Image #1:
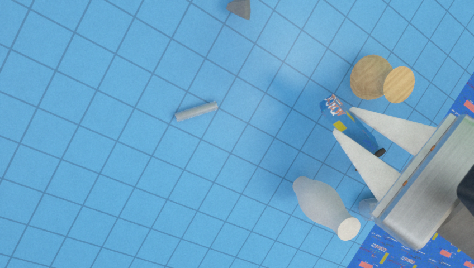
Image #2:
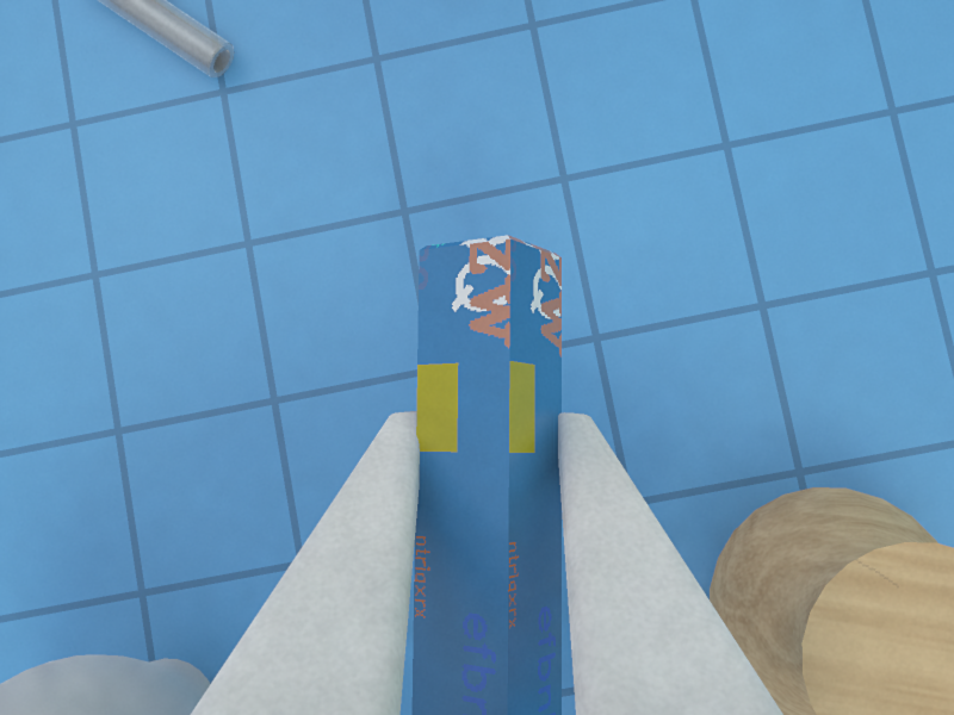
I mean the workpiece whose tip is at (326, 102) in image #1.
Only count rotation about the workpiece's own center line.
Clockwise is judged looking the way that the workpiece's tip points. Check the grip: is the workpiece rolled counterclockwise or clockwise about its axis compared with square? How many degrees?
31.6° counterclockwise

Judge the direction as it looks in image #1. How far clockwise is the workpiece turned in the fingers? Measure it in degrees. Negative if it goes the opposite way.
31.6

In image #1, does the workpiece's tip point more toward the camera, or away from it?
Toward

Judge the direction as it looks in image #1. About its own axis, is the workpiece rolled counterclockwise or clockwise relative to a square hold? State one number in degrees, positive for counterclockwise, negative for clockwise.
-31.6
